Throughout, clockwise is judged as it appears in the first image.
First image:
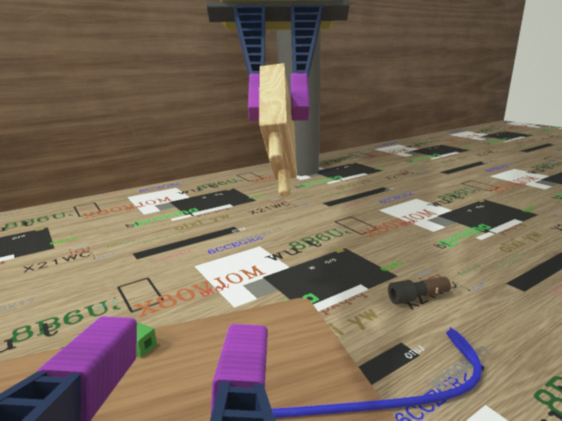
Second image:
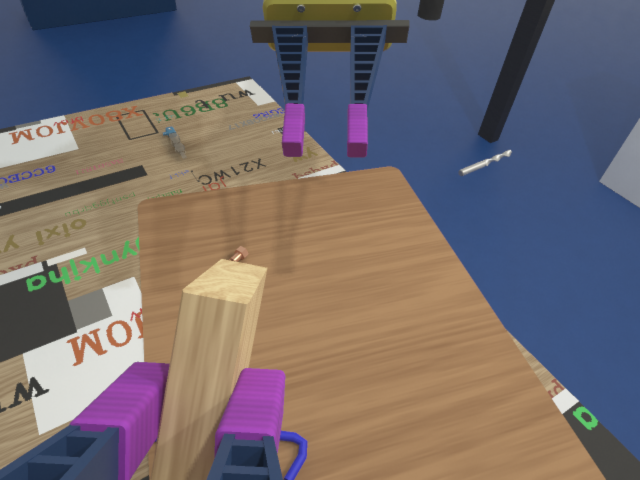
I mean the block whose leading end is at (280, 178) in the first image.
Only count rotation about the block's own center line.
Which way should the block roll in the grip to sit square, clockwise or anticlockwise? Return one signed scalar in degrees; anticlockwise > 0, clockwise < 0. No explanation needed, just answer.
-8
